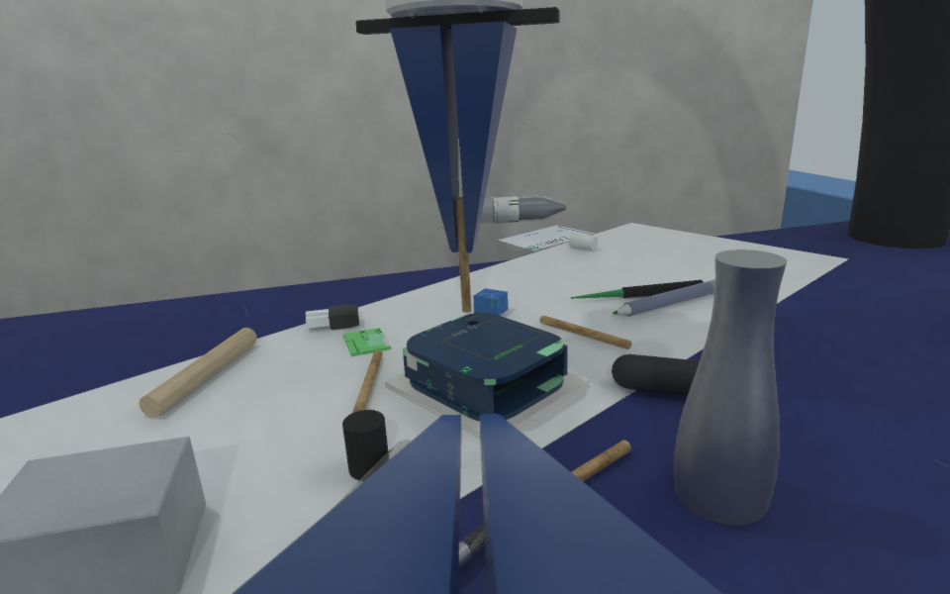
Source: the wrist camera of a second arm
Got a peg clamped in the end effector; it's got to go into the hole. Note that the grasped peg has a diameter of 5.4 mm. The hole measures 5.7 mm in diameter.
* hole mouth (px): [472, 322]
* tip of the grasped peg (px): [466, 311]
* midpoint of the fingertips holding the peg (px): [462, 251]
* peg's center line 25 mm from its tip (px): [464, 269]
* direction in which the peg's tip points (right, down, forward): [0.05, 0.95, 0.31]
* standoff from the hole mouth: 2.0 mm
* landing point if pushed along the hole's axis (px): [467, 314]
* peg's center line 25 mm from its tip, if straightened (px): [464, 269]
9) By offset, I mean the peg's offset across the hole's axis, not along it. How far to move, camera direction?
11.8 mm toward the camera.
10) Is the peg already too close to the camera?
No
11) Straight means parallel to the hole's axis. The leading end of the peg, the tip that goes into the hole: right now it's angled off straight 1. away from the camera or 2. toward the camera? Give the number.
2
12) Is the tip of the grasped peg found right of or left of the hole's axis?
left
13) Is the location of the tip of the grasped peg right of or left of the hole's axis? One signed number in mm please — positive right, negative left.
-3.0
